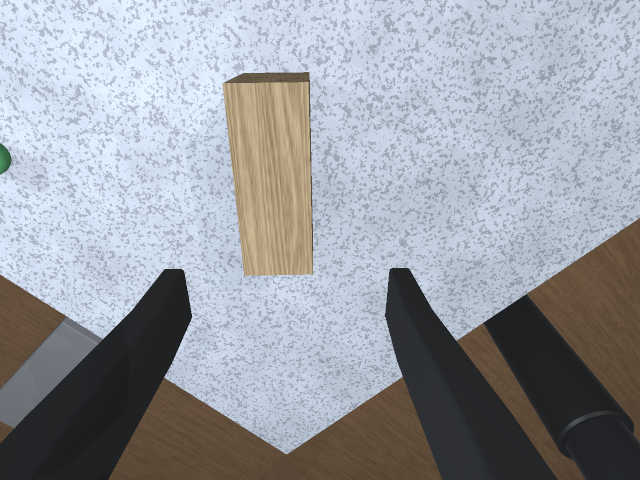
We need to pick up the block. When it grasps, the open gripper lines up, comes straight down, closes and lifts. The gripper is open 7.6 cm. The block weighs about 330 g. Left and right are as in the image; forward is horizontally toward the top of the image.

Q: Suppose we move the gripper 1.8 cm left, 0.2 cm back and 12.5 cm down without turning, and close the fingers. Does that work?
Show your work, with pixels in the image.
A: Open fingertips: (214, 189) and (329, 189)
Their height above the table: 8.2 cm
Way in: clear.
Between the pads: nothing. They close 0.3 cm short of it.
Answer: No
